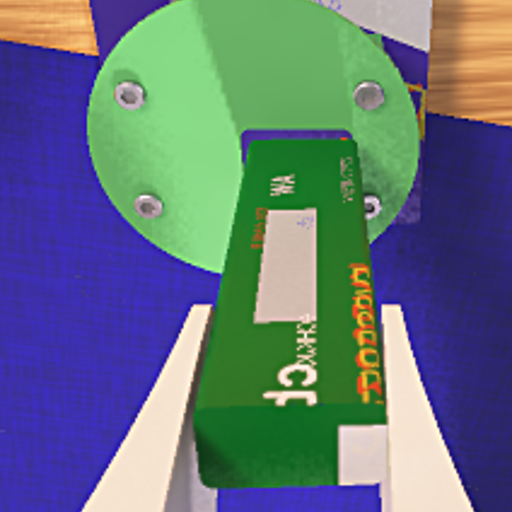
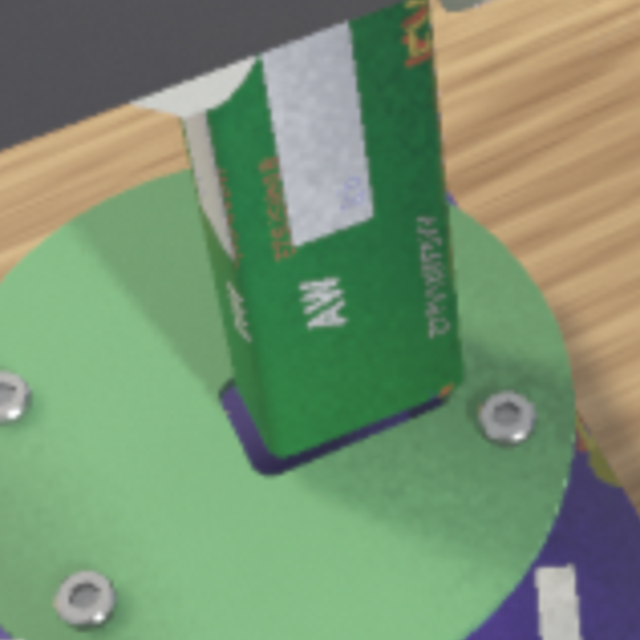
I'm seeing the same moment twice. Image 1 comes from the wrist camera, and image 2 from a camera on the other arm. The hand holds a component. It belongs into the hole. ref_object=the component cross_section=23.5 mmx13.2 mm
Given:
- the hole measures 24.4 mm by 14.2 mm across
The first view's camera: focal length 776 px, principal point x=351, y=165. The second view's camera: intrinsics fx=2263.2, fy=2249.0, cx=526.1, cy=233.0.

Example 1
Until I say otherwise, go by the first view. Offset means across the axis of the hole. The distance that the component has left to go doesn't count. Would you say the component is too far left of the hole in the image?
No
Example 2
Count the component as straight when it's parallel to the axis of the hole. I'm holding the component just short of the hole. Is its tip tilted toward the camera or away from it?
Away from the camera.
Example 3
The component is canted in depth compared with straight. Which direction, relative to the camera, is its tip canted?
Away from the camera
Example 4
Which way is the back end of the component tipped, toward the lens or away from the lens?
Toward the lens
